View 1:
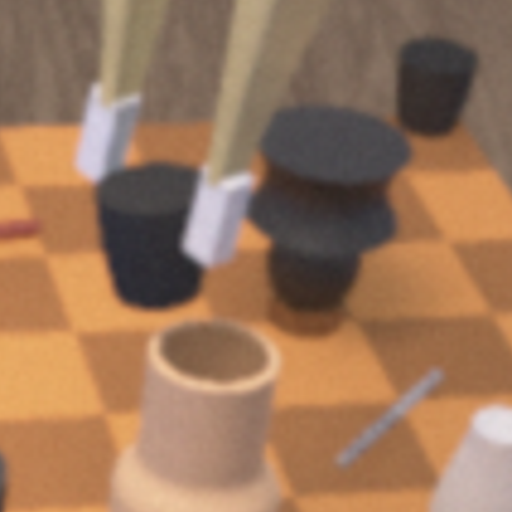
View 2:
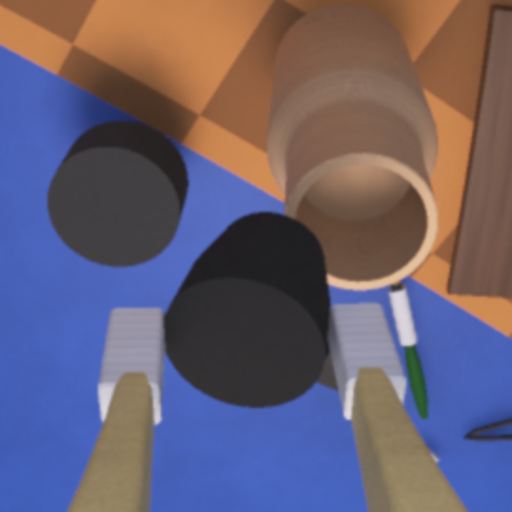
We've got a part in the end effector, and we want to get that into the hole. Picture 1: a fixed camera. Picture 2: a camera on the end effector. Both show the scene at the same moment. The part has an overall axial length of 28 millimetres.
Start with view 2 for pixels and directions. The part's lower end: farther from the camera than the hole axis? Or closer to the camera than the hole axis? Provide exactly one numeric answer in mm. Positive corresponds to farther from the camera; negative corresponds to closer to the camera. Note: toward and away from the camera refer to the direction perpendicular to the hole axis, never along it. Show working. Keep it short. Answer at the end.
View 2: leading end at [270, 258], hole at [361, 225]
View 1: leading end at [157, 291], hole at [214, 353]
Let g be the gap along the axis, d the offset away from view 2's camera, and s the offset to the right in view 2
s ≈ -18.7 mm
In view 2 it looks 4.7 mm out along the axis: 0.49 g + 0.87 d + 0.1 s = 4.7
In view 1 it looks 13.3 mm out along the axis: 0.85 g - 0.42 d - 0.32 s = 13.3
Solving: g = 9.7 mm, d = 2.1 mm
Final answer: 2.1

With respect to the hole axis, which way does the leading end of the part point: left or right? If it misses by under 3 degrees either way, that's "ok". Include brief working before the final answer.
Leading end at [270, 258]
20 mm back along its center line: [251, 318]
If it were straight, that would be at [266, 315]
The difference has a component of 15.4 px left
At about 5.46 px/mm, that's 15.4 / 5.46 = 2.8 mm
Its rear end leans asin(2.8 / 20) = 8° that way, so its leading end points right
Final answer: right
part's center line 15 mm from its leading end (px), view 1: [155, 236]
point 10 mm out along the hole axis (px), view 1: [219, 318]
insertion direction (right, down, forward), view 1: [-0.06, 0.79, 0.61]
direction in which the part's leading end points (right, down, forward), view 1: [0.07, 0.83, 0.56]
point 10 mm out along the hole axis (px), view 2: [364, 249]
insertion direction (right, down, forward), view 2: [0.07, -0.56, 0.82]
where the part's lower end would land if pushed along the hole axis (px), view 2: [272, 235]
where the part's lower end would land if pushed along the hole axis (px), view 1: [153, 324]

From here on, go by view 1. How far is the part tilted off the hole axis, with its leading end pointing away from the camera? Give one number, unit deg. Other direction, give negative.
-3

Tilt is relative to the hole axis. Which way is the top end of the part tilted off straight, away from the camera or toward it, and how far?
Away from the camera, 3 degrees
